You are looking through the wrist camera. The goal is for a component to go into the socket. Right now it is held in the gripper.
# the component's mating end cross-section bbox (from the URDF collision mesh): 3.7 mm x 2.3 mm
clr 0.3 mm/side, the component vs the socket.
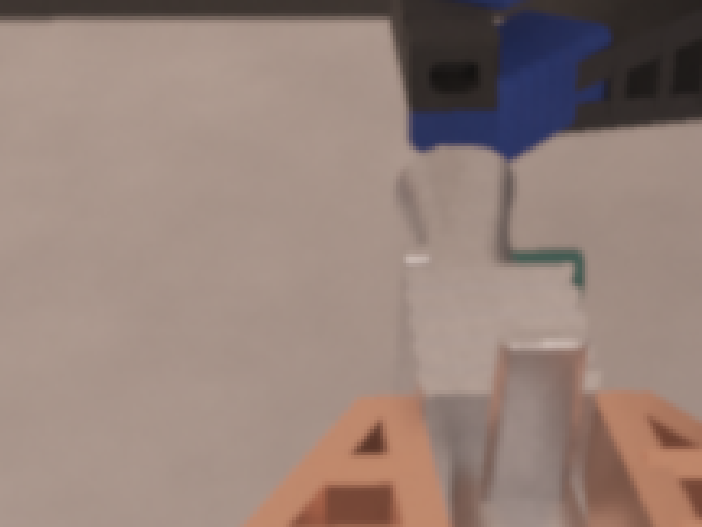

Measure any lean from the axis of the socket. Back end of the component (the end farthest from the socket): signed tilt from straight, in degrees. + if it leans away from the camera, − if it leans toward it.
10.0°
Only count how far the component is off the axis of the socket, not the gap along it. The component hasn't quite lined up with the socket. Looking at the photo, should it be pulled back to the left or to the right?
It should be pulled back to the right.
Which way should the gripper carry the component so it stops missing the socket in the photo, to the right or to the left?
It should carry it to the right.
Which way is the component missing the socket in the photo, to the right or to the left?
It's missing it to the left.
